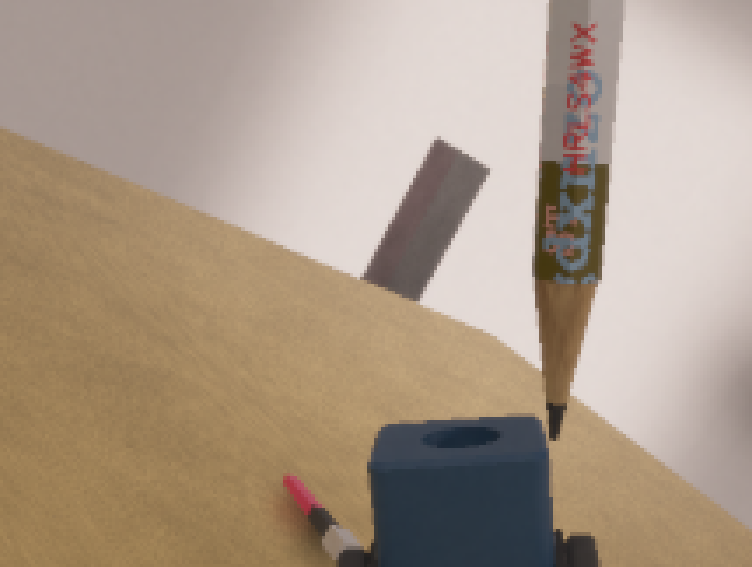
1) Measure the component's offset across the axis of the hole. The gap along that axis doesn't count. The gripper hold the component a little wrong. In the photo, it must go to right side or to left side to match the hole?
Left side
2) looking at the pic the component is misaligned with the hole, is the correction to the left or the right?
to the left
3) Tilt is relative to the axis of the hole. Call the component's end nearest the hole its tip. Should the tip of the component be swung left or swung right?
It should be swung right.
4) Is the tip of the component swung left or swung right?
It's swung left.
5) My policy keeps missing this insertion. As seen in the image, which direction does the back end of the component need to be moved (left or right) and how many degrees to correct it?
Left, 6.5 degrees
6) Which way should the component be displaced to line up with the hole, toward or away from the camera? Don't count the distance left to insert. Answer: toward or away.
away
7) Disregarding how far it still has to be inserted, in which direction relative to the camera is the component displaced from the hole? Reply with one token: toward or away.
toward
